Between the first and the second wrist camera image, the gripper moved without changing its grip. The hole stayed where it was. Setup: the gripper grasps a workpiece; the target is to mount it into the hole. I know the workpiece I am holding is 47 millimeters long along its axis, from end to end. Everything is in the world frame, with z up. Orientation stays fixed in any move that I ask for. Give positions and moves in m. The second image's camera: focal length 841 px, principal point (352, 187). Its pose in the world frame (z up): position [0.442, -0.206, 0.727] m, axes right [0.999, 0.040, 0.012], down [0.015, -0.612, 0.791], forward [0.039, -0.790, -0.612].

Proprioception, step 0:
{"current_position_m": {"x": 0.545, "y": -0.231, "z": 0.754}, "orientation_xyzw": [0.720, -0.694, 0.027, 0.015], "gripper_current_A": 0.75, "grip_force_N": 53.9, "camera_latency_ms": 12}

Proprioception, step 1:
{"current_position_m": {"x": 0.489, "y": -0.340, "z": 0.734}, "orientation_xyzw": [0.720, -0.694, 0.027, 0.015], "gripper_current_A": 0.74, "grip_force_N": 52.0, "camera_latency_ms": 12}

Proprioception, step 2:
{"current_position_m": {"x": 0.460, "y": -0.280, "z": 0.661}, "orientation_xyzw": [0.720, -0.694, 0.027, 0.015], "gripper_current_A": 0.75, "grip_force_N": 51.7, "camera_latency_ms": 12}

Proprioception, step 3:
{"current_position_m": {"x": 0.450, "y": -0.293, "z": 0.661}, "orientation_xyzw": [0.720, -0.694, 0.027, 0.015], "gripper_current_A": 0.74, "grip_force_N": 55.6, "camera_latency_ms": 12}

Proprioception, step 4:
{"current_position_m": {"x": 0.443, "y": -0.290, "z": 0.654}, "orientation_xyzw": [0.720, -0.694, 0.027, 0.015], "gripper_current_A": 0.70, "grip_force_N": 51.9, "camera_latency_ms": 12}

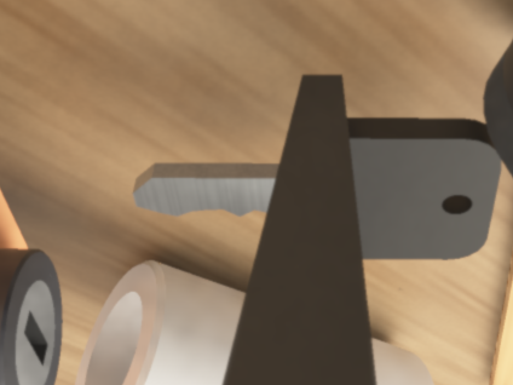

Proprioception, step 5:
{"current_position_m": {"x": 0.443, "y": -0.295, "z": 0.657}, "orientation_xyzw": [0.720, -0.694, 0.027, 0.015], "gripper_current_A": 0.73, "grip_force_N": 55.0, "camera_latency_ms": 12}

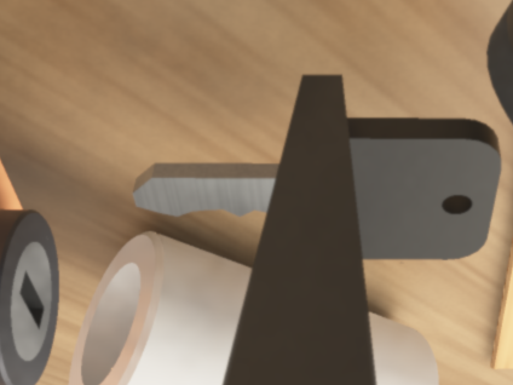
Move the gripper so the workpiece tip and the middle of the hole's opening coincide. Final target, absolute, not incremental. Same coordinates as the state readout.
{"x": 0.432, "y": -0.299, "z": 0.671}
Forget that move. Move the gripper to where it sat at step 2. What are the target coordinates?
{"x": 0.460, "y": -0.280, "z": 0.661}
